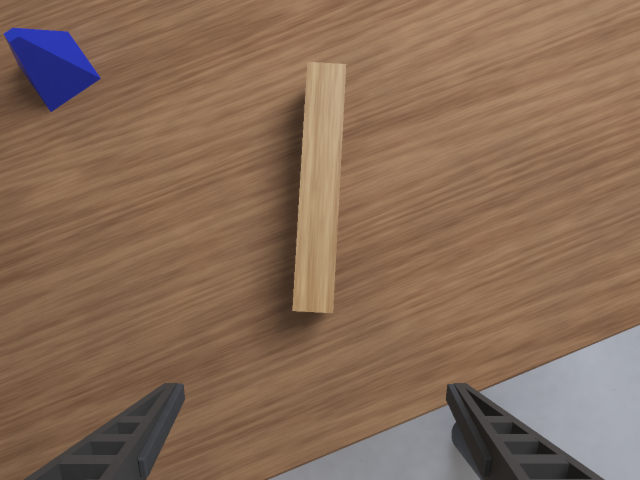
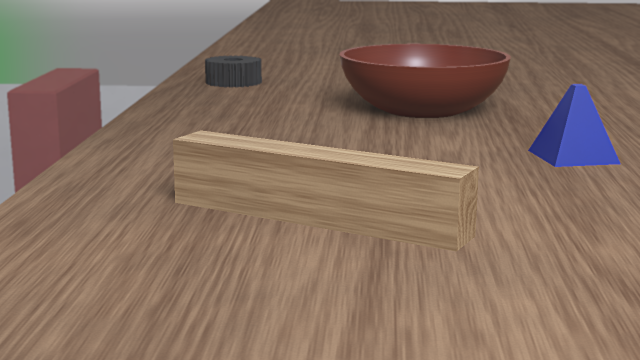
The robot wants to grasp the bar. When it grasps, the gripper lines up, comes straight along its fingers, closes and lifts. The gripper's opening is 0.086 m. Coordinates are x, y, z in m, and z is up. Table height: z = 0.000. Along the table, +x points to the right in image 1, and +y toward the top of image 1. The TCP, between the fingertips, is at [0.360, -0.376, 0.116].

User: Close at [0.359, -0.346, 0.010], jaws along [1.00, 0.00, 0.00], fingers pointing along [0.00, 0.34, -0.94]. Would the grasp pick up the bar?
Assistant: Yes
